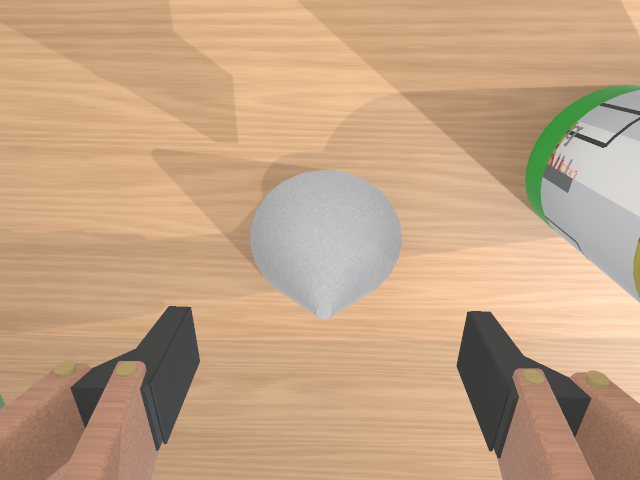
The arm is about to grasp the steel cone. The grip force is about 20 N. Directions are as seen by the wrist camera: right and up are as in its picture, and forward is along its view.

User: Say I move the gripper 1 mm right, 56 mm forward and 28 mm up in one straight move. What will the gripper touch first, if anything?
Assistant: Nothing

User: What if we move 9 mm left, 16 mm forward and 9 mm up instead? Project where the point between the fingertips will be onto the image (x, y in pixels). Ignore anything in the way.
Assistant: [301, 301]

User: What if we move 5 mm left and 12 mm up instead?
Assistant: [312, 300]

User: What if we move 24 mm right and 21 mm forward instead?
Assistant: [390, 323]

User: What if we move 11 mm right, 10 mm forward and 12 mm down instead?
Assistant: [360, 364]
